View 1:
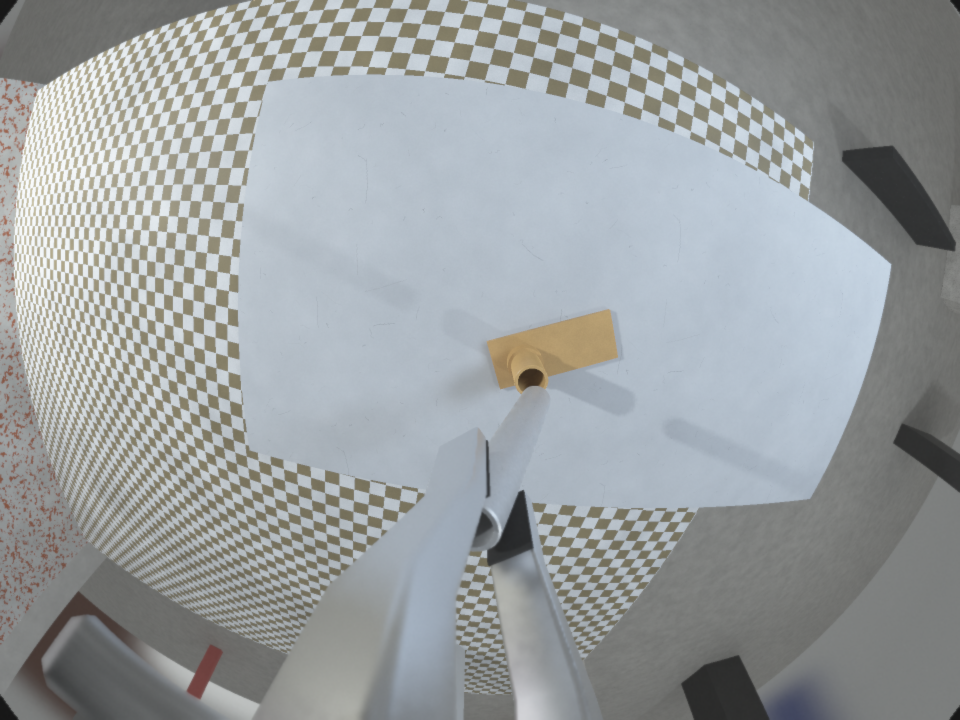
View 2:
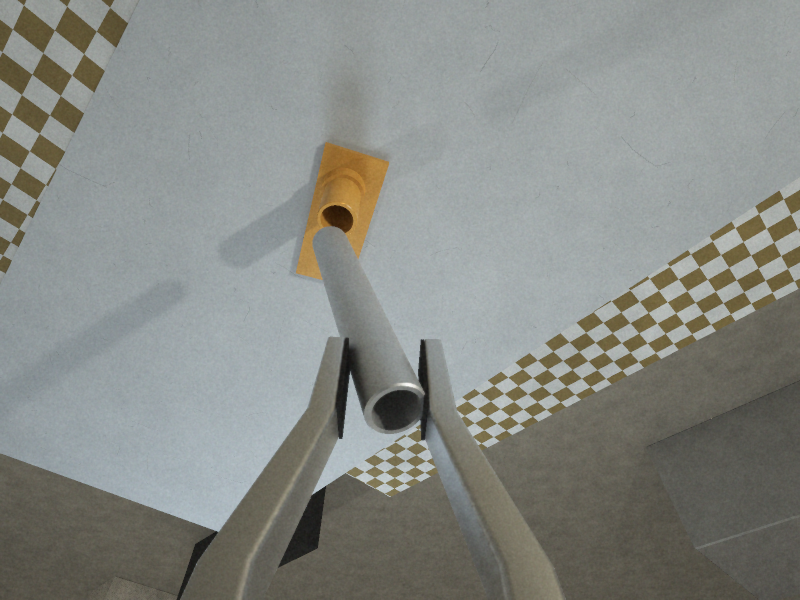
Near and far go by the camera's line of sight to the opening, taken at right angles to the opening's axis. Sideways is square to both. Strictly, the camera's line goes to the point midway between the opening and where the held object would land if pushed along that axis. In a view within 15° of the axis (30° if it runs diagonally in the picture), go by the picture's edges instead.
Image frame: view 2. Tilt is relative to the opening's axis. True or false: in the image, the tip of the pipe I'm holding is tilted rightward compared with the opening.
False
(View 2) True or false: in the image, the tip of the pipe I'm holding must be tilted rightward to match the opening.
True
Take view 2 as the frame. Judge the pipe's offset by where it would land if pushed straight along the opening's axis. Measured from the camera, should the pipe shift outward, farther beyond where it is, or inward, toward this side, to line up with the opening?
Outward
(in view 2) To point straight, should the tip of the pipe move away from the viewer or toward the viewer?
toward
